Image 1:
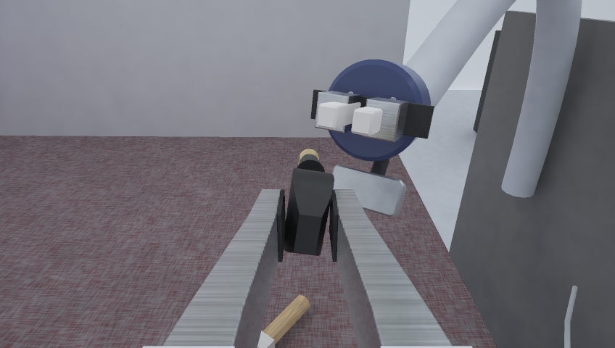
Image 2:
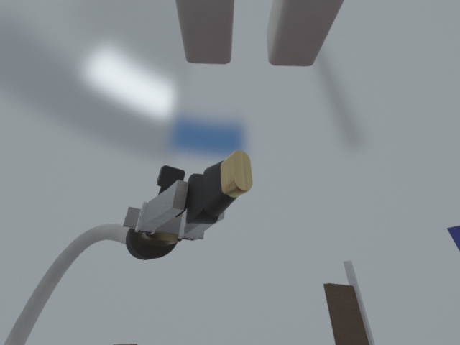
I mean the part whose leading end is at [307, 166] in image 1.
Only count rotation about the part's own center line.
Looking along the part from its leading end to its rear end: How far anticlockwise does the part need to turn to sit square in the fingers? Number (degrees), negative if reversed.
-8
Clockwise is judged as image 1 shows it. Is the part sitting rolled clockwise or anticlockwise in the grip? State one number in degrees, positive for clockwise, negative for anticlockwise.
8
